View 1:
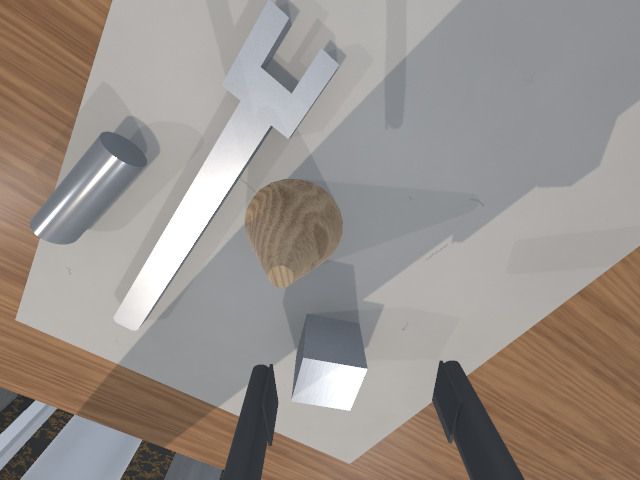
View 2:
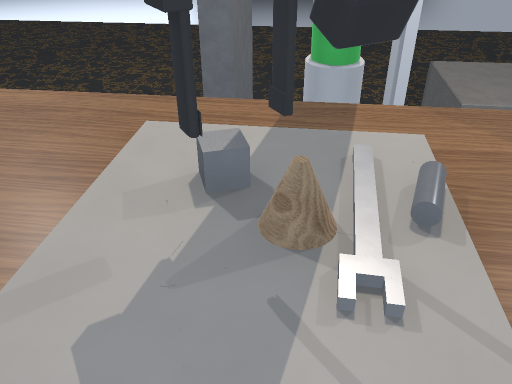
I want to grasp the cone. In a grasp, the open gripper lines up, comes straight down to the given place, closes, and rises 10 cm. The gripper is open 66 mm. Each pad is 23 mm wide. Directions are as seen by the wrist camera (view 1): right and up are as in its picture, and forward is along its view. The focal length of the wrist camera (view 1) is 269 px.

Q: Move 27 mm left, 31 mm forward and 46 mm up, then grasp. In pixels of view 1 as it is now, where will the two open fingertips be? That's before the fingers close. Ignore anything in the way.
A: (234, 265) and (358, 262)

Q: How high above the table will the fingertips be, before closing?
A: 33 mm

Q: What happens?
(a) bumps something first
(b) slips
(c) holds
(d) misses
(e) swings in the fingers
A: c

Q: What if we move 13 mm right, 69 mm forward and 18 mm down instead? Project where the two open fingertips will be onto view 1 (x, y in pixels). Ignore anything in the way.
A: (312, 356) and (411, 354)

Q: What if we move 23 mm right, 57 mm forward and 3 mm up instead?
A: (326, 330) and (432, 328)

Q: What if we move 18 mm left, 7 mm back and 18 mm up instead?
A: (226, 346) and (396, 342)

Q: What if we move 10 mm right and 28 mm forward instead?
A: (304, 355) and (431, 352)

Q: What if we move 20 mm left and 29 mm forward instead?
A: (247, 354) and (373, 351)

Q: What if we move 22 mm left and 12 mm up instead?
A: (222, 356) and (381, 352)

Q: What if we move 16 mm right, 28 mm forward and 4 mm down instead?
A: (315, 364) and (443, 361)

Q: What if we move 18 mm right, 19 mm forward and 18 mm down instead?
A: (318, 400) and (455, 397)
